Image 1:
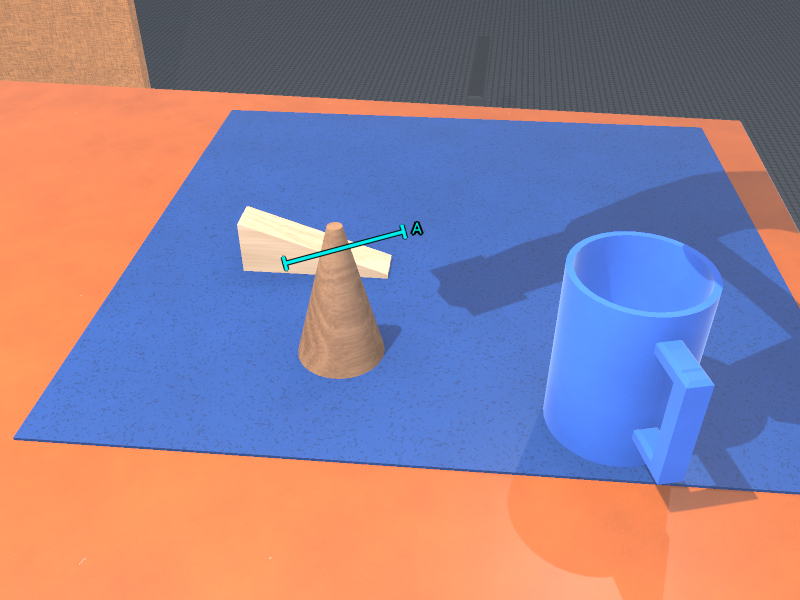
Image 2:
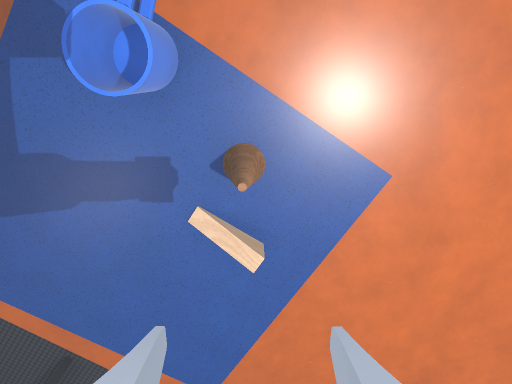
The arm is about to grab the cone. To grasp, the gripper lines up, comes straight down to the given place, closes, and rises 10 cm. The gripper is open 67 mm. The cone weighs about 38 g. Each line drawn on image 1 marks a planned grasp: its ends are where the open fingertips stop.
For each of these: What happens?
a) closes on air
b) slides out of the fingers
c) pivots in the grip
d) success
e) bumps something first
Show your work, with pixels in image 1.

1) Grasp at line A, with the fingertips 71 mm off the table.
Open fingertips: (285, 263) and (403, 231)
Way in: clear.
The fingers overlap it by 11 mm from their tips.
Width at the pads: 14 mm
Once gripped, the pads press on it about 15° from head-on.
Weight: about 38 g
Center of mass: (339, 316), 3 mm horizontally from the middle of where it's gripped
The pads can hold that.
Answer: d
